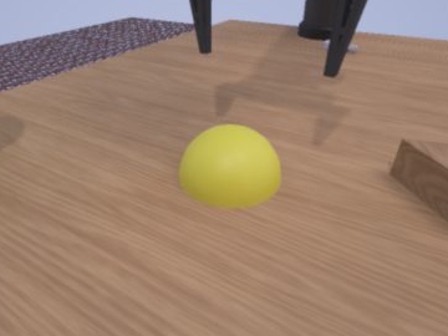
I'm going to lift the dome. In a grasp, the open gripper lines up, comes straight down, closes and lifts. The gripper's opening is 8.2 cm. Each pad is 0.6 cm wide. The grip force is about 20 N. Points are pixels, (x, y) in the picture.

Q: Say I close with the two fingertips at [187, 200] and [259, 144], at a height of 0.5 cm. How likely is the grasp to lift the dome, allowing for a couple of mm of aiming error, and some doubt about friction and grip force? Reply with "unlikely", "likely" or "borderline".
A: likely
